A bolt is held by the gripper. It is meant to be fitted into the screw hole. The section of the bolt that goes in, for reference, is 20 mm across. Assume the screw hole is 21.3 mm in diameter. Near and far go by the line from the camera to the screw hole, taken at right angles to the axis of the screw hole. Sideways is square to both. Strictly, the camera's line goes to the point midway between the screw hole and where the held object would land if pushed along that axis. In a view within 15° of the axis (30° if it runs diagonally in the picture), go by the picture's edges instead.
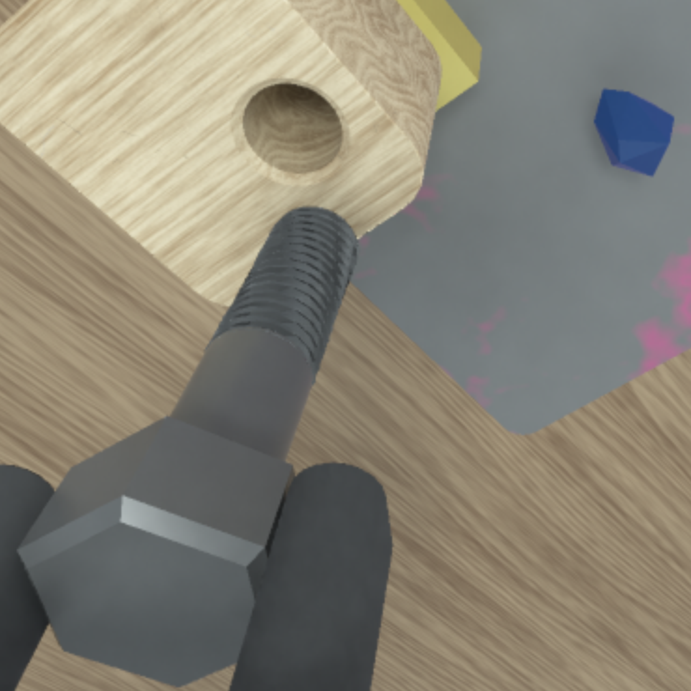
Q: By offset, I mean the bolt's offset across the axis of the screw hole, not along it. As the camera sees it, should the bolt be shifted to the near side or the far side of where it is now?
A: the near side
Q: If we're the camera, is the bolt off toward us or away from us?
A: away from us
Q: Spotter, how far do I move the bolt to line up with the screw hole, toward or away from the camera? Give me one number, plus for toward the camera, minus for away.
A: +20.8 mm
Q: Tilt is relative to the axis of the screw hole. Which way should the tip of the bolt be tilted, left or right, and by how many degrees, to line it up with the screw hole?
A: Left, 3 degrees
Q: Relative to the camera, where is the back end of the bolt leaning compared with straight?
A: Toward the camera
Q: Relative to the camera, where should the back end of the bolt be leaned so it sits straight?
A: Away from the camera
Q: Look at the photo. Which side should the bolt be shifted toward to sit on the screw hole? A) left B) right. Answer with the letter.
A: A
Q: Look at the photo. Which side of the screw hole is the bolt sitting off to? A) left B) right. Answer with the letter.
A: B
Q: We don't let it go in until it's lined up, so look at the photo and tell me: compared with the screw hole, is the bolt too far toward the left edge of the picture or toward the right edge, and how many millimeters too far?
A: Toward the right edge, 13.7 mm
